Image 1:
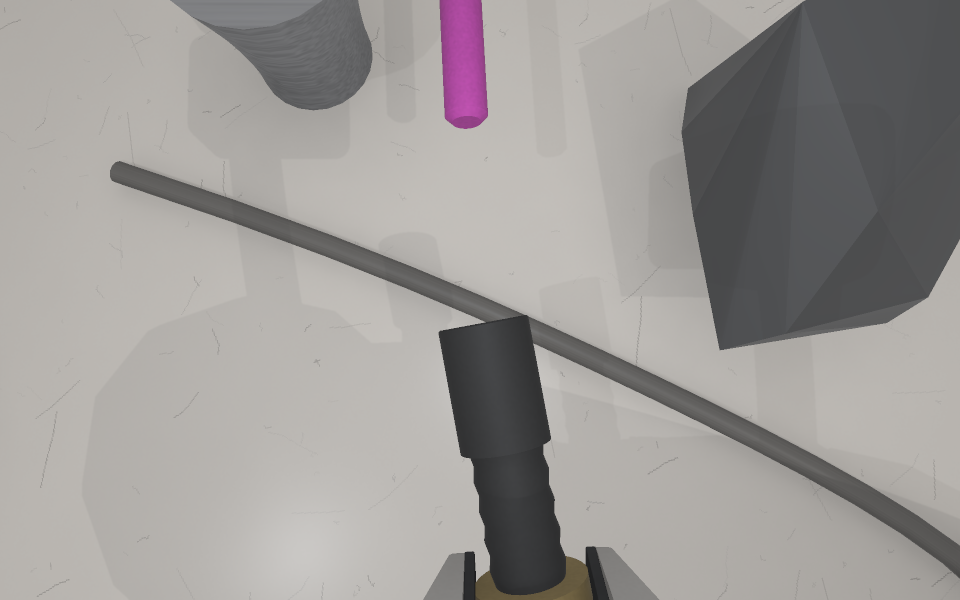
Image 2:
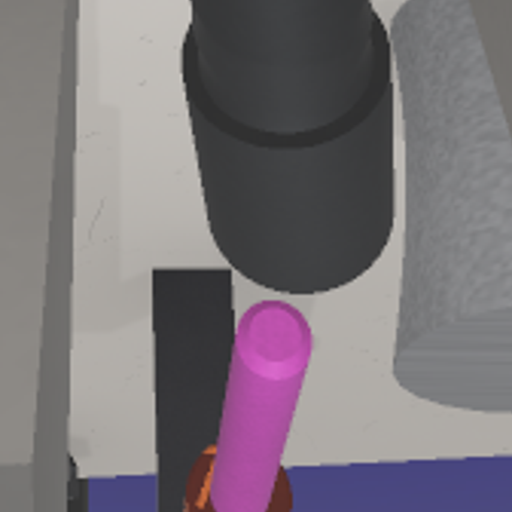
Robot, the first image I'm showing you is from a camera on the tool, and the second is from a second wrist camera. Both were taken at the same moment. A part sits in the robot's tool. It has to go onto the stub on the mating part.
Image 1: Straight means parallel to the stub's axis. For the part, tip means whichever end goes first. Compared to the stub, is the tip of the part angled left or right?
Left.
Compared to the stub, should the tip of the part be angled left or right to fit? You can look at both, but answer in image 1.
Right.
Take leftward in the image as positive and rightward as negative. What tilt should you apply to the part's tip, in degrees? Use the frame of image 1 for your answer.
-8°
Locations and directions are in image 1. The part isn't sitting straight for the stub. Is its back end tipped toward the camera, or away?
Away
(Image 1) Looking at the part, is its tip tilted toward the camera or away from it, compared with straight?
toward
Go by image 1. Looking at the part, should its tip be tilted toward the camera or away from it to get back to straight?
away
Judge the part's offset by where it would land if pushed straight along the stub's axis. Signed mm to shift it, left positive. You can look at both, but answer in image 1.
1.1 mm
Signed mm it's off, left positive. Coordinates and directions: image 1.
-1.1 mm
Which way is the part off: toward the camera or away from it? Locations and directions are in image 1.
Toward the camera, 2.5 mm.
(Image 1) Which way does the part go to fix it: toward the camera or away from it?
Away from the camera, 2.5 mm.
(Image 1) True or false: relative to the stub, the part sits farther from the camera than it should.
False
